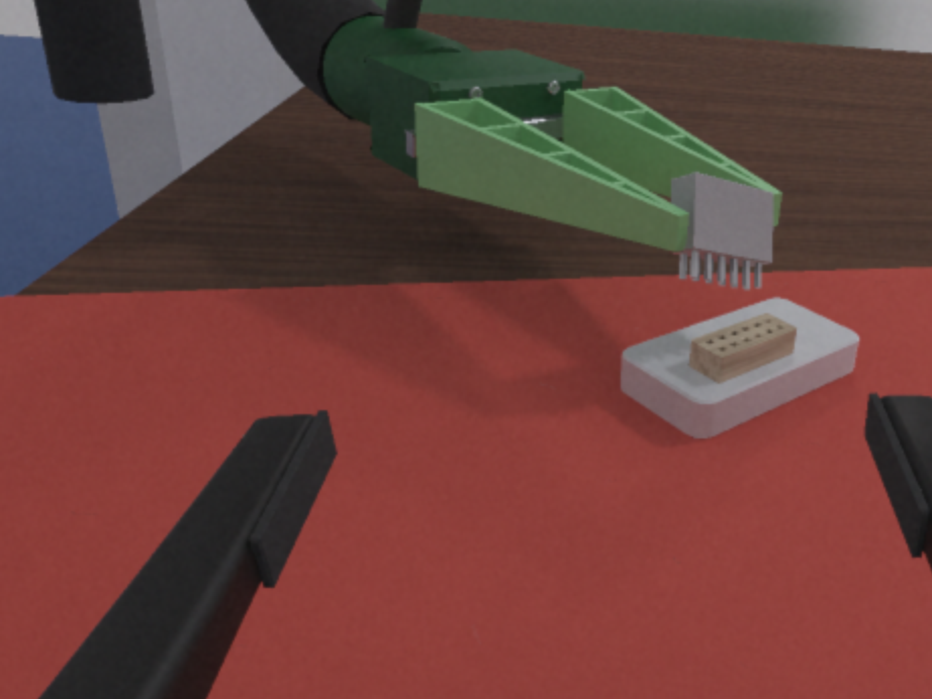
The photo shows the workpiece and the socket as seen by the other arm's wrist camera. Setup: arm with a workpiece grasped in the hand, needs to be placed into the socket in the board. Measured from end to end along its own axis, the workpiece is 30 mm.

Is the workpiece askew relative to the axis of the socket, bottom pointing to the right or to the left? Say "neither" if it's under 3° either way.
Right
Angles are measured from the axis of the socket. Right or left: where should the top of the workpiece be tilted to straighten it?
right
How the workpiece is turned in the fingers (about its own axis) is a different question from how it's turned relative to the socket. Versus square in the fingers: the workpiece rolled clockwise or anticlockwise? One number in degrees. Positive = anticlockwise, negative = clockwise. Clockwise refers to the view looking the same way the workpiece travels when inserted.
-1
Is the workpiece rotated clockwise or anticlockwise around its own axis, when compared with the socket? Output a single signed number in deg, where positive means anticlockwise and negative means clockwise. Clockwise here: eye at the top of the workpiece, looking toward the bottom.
-5
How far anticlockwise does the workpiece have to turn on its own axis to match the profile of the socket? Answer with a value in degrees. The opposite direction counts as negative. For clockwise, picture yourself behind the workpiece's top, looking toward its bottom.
5
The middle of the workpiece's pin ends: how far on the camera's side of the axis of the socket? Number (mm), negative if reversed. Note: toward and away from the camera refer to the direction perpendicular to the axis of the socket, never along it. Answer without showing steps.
-4.0
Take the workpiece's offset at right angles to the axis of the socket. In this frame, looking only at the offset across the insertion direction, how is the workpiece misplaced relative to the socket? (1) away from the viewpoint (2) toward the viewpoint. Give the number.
1
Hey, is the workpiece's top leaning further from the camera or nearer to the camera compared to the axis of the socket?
Further
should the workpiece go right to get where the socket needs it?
yes
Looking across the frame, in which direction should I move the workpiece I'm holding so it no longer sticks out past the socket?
To the right.
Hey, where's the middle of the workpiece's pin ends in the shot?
[721, 283]
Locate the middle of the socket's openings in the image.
[745, 333]
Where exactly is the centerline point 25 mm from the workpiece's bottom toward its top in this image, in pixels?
[723, 201]
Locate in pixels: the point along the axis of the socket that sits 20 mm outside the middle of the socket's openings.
[753, 272]
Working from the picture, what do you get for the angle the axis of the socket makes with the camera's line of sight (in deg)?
64°
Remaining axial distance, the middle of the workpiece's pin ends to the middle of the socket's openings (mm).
13.7 mm
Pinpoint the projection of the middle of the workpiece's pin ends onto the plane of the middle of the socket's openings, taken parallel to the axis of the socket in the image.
[716, 324]
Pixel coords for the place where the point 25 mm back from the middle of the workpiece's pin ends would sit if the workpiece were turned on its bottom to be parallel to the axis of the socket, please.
[730, 203]
